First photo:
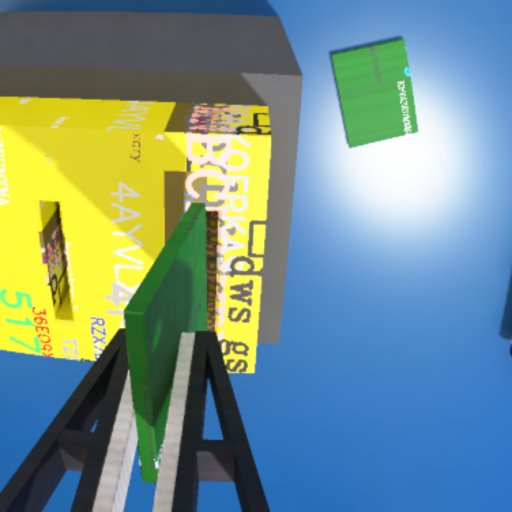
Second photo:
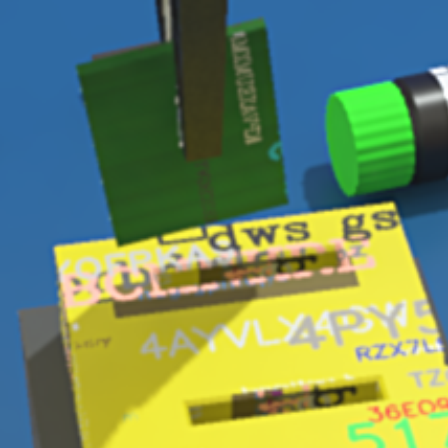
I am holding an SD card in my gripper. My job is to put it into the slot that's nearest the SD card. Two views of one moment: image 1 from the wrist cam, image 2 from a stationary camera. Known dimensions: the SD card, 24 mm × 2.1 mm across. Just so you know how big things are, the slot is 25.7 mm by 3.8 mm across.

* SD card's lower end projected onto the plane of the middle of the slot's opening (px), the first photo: (204, 244)
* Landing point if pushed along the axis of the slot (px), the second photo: (202, 274)
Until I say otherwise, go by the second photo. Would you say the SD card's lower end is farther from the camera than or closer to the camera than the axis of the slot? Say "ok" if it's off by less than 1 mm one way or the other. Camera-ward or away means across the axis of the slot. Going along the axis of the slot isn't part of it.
Closer
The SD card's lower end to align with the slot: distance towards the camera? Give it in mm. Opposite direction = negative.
-1
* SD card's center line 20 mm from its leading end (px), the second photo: (182, 115)
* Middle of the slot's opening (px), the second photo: (249, 267)
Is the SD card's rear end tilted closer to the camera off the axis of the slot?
Yes
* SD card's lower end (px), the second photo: (201, 221)
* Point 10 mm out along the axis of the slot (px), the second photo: (249, 210)
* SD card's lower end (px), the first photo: (200, 276)
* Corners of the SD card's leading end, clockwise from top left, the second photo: (114, 237), (285, 194), (289, 205), (117, 249)
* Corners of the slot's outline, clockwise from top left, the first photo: (195, 211), (218, 212), (215, 334), (194, 333)
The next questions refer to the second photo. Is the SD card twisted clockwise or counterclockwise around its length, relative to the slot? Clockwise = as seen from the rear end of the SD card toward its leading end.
Counterclockwise
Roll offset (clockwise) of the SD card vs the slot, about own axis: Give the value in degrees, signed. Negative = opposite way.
-2
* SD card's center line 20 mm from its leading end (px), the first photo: (168, 347)
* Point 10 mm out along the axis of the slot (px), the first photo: (201, 312)
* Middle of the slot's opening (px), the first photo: (205, 277)
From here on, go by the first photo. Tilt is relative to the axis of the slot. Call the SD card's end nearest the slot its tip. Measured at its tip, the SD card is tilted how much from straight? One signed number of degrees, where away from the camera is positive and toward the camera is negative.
+6°
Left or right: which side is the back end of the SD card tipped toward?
Left
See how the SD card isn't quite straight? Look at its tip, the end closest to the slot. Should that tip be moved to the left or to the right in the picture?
Left
